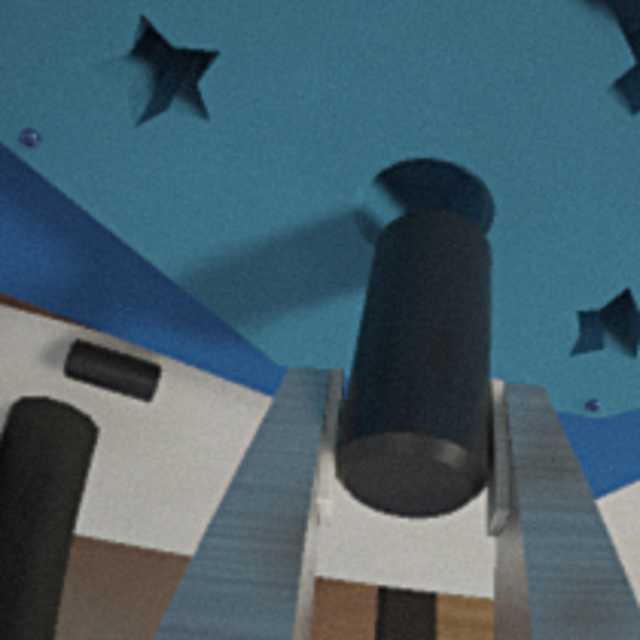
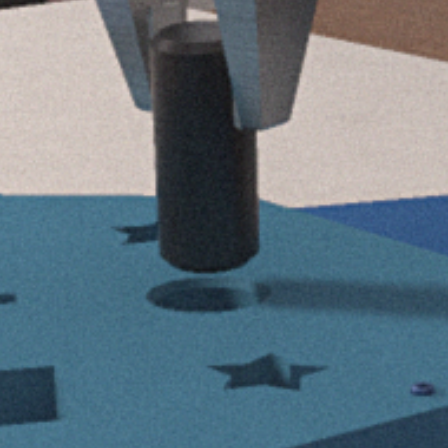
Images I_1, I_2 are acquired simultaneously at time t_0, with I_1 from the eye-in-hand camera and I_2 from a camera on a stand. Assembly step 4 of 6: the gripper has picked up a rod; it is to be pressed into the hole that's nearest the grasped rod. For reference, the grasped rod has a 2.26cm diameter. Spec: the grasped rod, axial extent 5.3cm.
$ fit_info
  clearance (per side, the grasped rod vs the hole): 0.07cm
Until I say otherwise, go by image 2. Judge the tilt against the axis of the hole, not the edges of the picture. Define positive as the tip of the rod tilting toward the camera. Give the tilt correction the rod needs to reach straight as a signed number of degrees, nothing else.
5

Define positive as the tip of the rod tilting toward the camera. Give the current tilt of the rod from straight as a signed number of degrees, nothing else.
-5

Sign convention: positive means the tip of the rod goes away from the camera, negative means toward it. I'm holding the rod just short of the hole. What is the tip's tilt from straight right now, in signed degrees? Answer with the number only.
5

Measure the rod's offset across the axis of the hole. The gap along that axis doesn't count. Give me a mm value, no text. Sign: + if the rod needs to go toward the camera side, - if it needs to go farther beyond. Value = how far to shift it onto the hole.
3.9

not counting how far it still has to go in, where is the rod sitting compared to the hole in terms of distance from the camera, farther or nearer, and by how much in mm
farther, 3.9 mm

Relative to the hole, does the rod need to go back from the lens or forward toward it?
Forward toward the lens, 3.9 mm.
